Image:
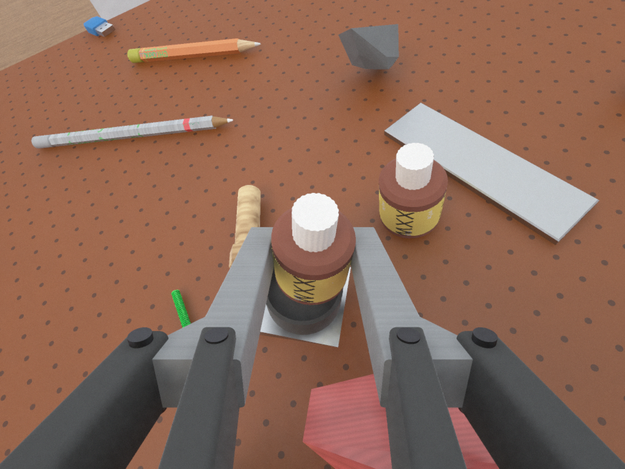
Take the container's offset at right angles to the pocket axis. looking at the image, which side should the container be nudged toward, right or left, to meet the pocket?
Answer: left
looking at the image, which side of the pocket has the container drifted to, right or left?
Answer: right
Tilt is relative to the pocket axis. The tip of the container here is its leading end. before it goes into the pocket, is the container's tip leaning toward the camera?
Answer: yes
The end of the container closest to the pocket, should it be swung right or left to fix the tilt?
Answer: It should be swung right.
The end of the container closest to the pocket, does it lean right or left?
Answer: It leans left.
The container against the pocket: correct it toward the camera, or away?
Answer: toward the camera
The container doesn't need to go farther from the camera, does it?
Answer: No, it doesn't.
